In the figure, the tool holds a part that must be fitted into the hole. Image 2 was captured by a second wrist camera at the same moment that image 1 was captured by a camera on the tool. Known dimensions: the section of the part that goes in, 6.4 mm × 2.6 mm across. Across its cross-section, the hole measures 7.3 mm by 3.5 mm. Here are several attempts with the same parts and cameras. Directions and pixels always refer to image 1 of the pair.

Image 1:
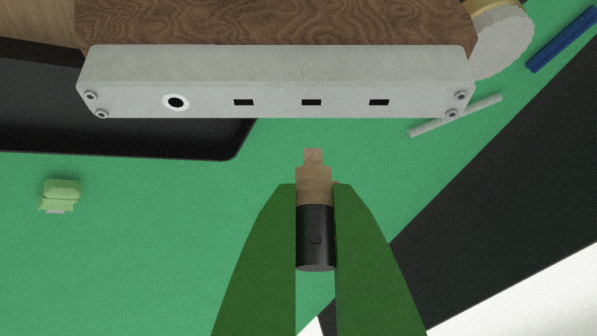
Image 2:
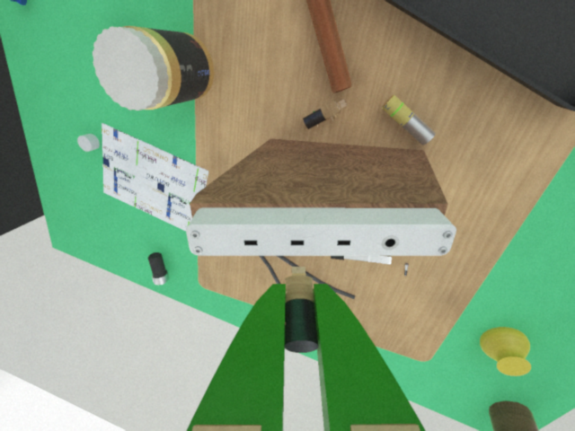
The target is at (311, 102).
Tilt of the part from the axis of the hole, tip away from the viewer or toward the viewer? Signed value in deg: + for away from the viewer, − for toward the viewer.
0

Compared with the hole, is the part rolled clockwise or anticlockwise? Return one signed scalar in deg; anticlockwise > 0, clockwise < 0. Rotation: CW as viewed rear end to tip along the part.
0

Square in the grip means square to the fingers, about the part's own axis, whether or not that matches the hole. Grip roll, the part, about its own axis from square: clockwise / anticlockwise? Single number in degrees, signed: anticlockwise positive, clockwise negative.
0

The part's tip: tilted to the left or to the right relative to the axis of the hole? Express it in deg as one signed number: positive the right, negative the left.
0

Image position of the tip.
(312, 150)

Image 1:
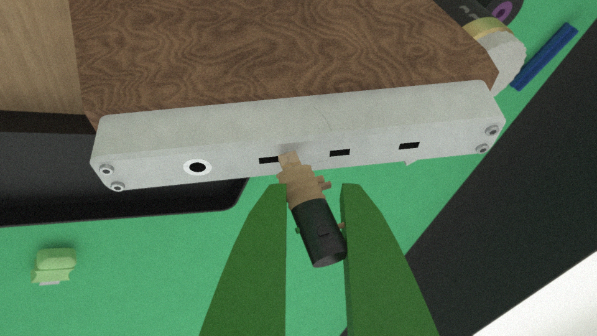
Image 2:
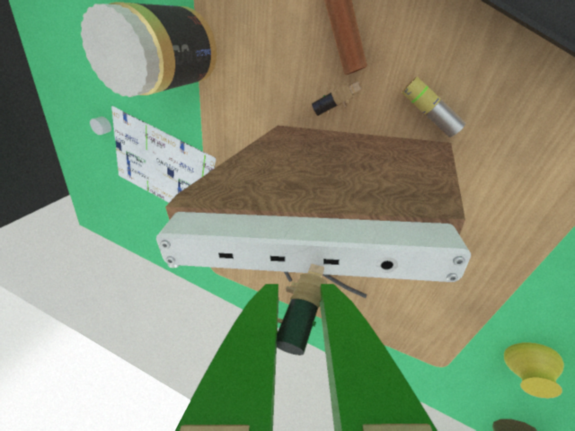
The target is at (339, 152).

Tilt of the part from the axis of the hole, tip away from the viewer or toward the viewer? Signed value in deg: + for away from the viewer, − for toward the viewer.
0

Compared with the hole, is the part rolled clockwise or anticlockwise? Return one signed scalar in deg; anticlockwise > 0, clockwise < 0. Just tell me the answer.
-1

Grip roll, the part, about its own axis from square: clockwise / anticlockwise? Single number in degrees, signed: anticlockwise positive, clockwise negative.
1

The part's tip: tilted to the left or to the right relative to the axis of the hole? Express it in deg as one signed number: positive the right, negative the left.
-13

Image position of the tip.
(286, 155)

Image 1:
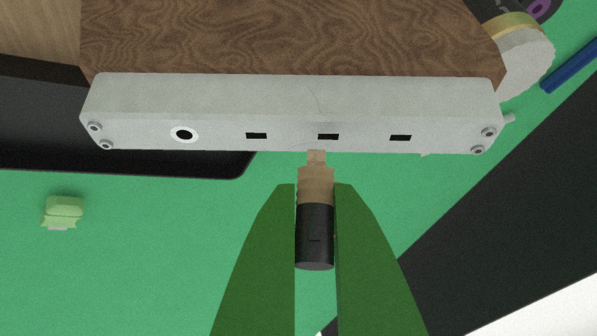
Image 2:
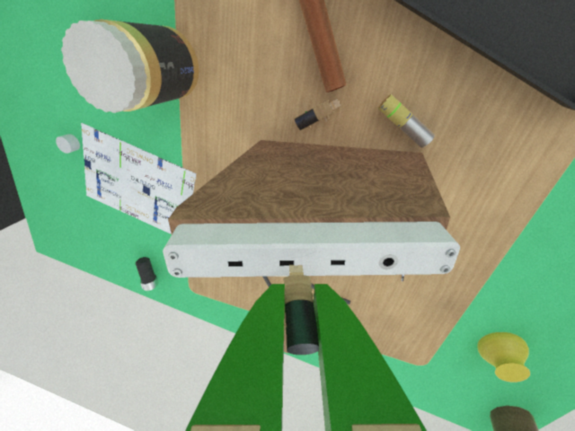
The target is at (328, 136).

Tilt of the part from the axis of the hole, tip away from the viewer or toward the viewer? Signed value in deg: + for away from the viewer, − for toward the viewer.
2

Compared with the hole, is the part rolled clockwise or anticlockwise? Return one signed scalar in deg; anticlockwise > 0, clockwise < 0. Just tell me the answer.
0

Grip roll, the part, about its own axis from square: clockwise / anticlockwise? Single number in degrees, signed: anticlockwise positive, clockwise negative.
0

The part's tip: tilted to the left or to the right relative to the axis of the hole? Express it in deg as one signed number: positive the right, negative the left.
2

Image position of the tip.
(316, 151)

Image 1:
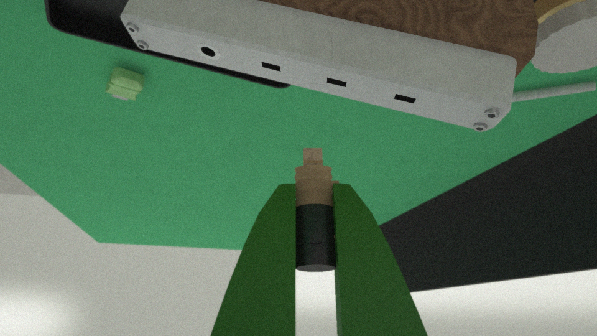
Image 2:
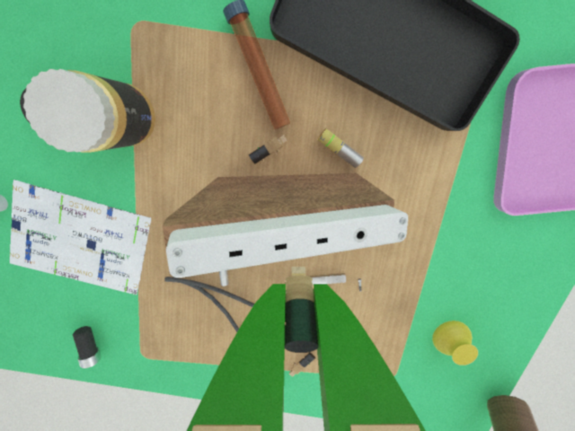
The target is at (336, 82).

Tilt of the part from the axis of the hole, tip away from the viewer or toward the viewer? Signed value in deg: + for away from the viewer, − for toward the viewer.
13

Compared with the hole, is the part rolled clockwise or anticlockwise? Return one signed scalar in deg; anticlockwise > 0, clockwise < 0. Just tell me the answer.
1

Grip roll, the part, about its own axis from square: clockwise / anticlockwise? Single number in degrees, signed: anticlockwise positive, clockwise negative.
1

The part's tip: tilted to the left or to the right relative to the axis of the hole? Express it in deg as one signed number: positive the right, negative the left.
-15

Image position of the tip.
(312, 150)
